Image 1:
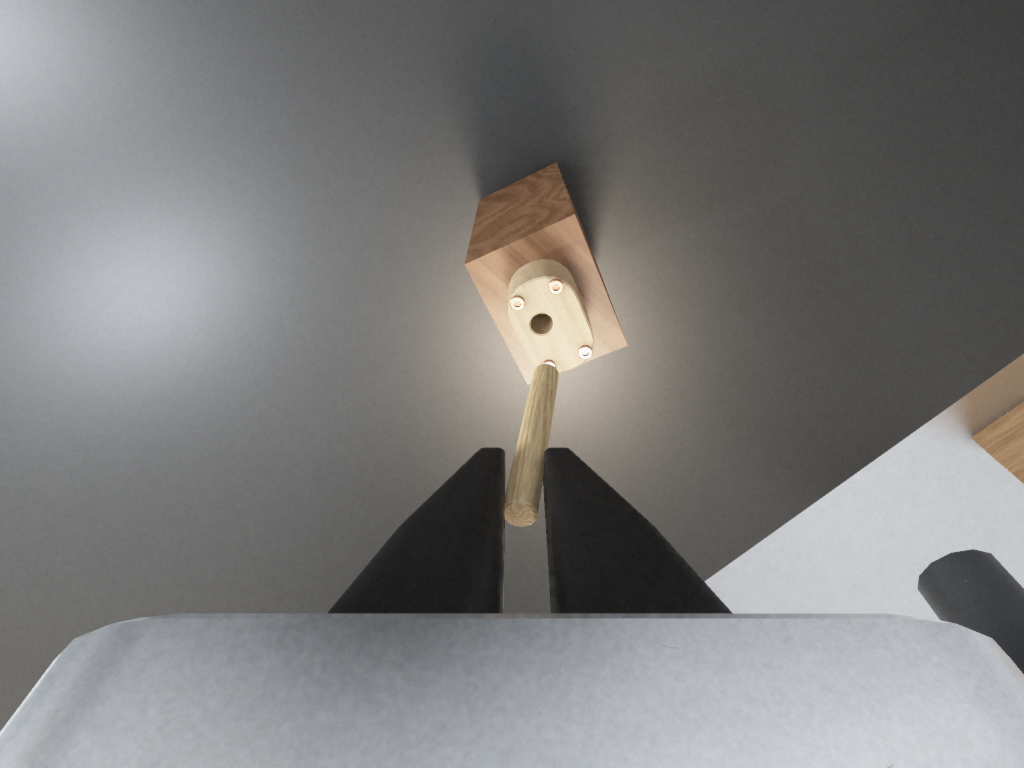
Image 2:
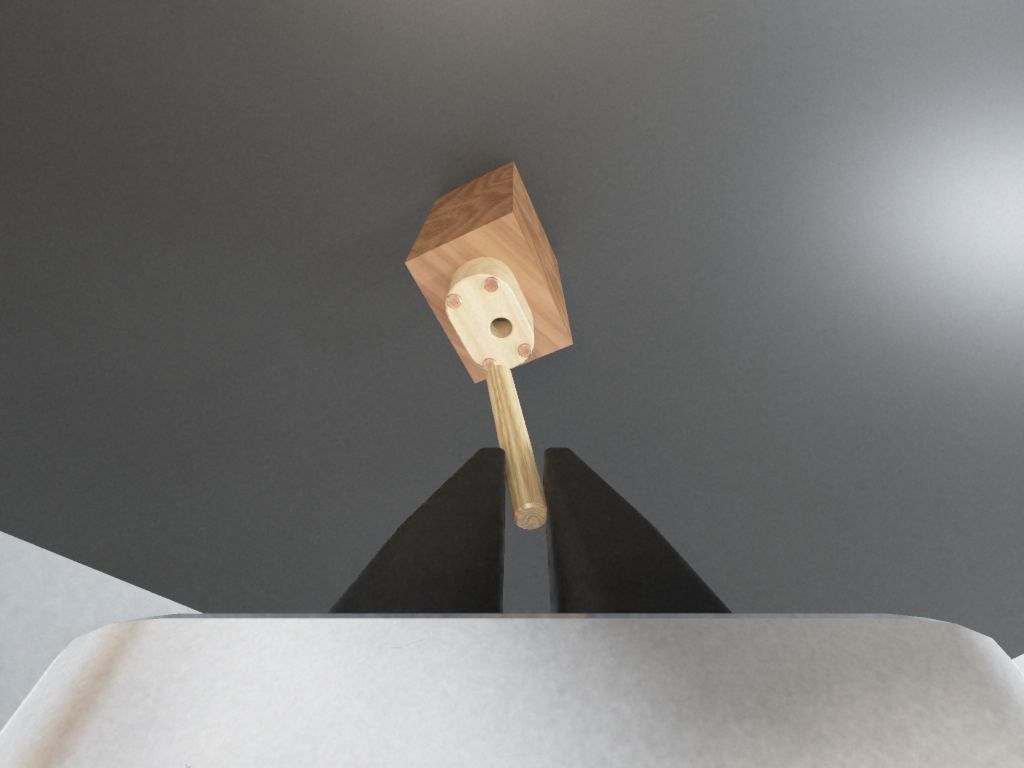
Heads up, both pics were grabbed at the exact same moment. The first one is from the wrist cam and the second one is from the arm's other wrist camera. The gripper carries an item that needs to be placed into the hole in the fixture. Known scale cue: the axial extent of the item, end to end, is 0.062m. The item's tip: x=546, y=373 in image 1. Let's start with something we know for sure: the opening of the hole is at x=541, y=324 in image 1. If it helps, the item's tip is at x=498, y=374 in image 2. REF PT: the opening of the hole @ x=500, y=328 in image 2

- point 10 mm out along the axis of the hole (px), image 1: x=542, y=336
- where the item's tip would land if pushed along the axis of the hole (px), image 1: x=541, y=326
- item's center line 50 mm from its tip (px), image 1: x=526, y=477
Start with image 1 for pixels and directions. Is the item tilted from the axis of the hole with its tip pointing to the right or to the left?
right
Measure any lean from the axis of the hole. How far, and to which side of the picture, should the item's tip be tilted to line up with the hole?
8° to the left
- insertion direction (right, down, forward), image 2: [0.00, -0.52, 0.85]
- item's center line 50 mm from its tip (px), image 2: x=523, y=480
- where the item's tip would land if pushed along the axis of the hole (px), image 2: x=500, y=326
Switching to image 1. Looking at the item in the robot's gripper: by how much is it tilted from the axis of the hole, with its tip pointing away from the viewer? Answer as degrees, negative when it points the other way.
1
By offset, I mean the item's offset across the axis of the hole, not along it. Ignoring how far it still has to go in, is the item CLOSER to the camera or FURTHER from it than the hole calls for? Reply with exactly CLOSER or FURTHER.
FURTHER
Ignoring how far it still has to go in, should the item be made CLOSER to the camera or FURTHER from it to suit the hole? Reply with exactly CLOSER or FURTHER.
CLOSER
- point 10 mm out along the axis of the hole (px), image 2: x=500, y=340
